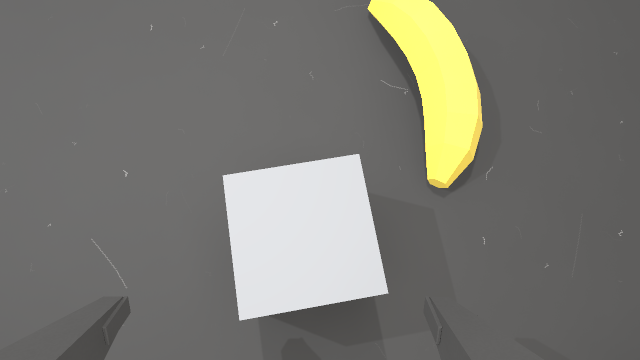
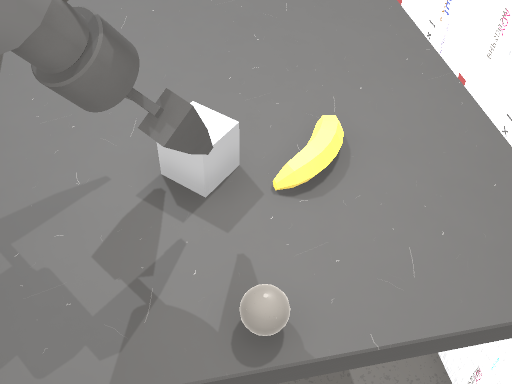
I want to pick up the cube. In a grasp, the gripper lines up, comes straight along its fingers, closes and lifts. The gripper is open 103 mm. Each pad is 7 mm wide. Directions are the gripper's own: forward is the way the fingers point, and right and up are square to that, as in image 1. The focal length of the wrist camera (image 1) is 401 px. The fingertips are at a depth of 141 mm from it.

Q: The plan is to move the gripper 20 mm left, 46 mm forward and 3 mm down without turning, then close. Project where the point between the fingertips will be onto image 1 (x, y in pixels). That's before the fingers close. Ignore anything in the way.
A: [243, 246]

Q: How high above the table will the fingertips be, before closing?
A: 36 mm

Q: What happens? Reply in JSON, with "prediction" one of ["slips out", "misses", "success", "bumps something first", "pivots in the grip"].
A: {"prediction": "bumps something first"}

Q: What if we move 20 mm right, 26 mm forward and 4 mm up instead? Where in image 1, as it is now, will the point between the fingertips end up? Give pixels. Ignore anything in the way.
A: [331, 255]

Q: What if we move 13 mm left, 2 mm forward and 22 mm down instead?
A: [244, 349]

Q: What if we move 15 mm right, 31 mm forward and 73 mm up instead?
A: [321, 81]

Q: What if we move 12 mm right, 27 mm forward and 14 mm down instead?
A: [312, 290]

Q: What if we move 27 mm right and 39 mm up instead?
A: [361, 200]
